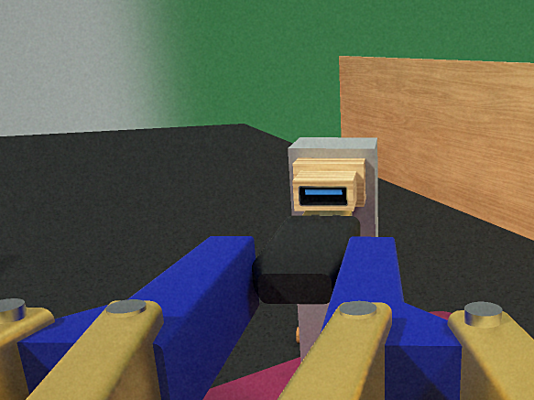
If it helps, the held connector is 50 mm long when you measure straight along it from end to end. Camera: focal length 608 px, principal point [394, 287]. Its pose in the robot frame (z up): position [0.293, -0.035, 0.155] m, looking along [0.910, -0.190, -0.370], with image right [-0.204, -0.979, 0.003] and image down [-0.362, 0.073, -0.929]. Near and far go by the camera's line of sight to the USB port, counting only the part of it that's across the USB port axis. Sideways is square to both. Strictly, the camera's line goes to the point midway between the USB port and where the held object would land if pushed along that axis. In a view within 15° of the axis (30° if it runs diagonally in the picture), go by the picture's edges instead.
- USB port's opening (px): [323, 196]
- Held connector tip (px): [328, 218]
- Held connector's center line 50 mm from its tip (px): [295, 288]
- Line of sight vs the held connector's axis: 16°
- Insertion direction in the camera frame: [0.01, -0.37, 0.93]
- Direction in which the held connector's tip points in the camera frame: [0.02, -0.35, 0.93]
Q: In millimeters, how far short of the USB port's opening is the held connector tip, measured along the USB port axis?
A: Unclear when looking along the axis: about 0 to 8 mm. A side view would settle it.
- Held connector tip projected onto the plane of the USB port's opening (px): [331, 213]
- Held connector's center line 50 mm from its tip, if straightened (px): [297, 292]
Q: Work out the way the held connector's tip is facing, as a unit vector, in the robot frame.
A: [0.97, -0.22, -0.02]
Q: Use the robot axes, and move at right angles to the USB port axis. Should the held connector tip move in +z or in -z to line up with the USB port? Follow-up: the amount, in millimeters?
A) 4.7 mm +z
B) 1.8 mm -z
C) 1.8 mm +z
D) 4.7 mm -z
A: A
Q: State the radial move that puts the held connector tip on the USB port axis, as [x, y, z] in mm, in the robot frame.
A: [0.4, 1.8, 4.7]
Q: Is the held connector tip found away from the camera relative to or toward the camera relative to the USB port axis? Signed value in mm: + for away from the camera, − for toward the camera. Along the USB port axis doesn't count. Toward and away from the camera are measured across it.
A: 3.4
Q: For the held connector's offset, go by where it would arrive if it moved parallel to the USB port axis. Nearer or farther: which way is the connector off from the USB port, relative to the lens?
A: Farther
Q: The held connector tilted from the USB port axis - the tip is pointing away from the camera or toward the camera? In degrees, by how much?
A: Away, 1°
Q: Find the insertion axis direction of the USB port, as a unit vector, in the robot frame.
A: [0.98, -0.21, 0.00]
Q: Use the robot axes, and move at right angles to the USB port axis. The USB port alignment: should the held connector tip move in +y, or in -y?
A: +y
